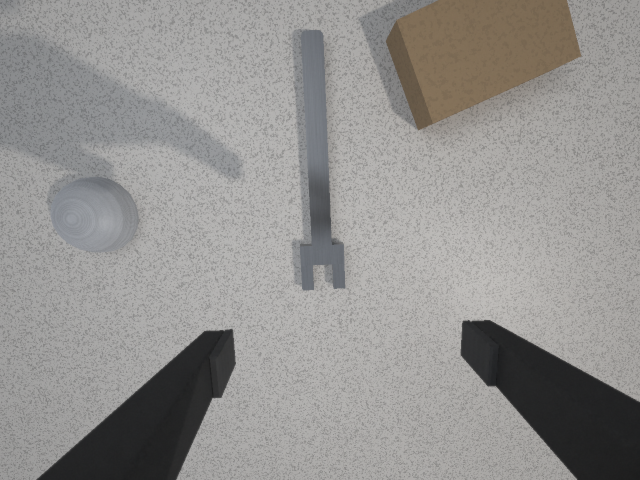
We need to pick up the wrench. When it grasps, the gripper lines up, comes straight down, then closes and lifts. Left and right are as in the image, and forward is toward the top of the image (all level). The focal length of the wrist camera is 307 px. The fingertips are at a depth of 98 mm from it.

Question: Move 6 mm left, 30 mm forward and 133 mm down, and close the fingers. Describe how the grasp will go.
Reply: It's held firmly, and lifts cleanly.

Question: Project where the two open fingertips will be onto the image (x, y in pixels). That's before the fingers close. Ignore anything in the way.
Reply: [270, 213] and [369, 210]
